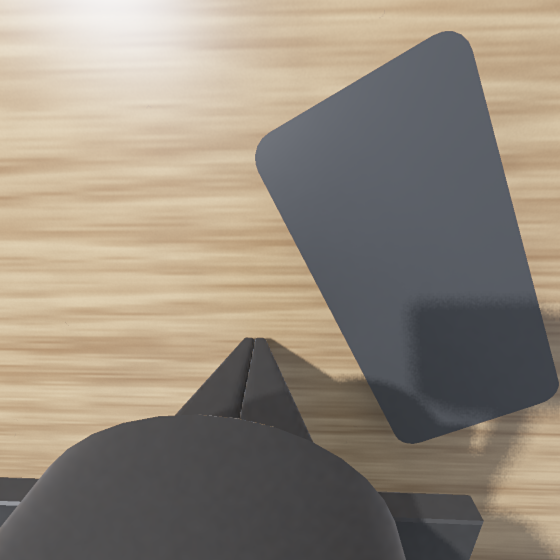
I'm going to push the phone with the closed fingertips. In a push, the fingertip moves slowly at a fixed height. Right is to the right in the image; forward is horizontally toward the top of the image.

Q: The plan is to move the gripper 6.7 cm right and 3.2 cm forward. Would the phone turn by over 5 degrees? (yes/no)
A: no
